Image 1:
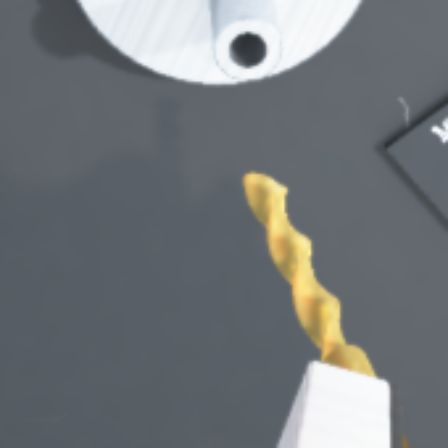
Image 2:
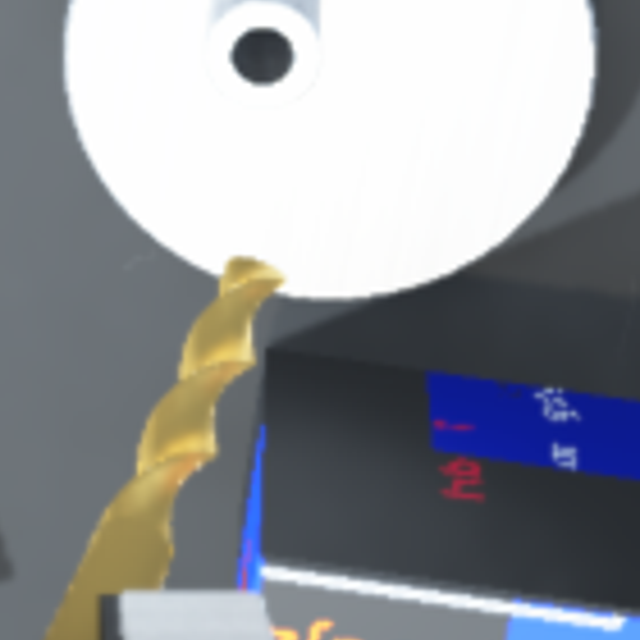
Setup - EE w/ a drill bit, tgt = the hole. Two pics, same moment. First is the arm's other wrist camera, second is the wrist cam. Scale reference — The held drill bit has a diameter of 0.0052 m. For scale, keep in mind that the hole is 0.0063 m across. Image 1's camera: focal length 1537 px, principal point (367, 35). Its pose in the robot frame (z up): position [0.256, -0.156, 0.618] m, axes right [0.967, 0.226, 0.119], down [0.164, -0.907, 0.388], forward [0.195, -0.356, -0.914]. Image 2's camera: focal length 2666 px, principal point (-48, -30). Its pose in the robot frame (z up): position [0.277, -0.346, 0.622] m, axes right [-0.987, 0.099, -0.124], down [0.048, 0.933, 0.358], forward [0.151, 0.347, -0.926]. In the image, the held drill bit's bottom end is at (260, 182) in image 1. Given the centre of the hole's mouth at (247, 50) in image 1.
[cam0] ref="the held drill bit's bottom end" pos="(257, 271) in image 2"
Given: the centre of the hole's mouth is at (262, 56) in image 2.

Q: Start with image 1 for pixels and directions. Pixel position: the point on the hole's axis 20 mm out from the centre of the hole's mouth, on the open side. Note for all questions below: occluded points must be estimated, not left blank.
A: (254, 103)
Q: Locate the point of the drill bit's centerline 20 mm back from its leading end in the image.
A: (298, 264)
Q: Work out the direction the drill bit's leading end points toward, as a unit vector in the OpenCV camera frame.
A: [-0.29, -0.42, 0.86]
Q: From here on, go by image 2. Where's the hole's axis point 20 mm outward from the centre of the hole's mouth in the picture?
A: (258, 146)
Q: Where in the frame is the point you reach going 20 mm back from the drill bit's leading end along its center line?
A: (200, 397)
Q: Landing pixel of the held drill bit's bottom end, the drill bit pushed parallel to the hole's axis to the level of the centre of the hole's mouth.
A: (265, 52)
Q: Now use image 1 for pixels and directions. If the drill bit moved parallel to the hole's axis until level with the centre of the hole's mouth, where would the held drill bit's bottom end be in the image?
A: (245, 52)
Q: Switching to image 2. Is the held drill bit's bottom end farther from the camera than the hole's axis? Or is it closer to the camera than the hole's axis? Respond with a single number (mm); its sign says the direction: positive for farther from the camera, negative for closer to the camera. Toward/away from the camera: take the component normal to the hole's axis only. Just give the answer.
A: -0.4
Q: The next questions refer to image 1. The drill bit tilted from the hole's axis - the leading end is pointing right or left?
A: Left
